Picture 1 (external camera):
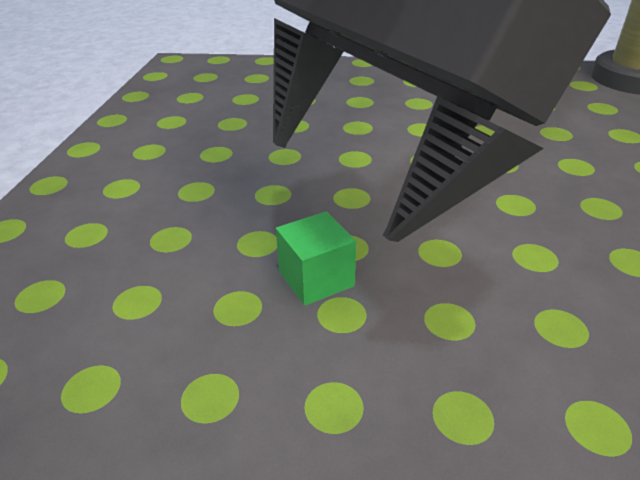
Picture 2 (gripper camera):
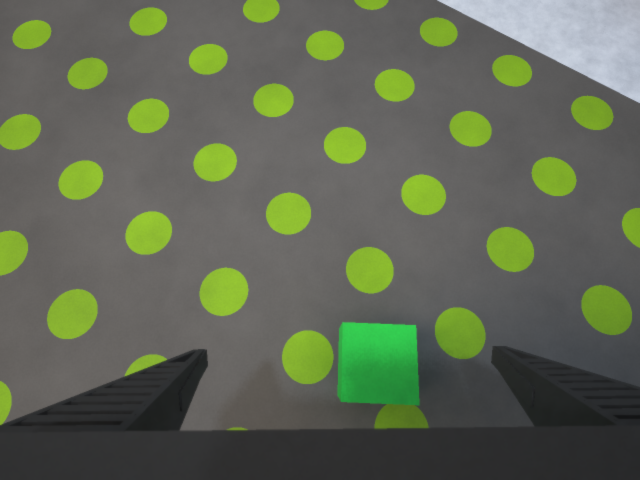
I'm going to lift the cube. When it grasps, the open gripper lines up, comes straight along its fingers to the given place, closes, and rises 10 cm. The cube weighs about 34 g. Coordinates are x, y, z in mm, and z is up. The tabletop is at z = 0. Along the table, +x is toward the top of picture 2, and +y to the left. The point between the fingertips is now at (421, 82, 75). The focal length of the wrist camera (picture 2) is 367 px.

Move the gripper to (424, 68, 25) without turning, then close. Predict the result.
It's held firmly, and lifts cleanly.

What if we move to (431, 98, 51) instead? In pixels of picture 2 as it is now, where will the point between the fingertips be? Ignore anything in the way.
(307, 330)

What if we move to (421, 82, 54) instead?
(345, 356)

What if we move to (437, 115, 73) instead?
(255, 307)

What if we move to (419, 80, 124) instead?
(377, 361)
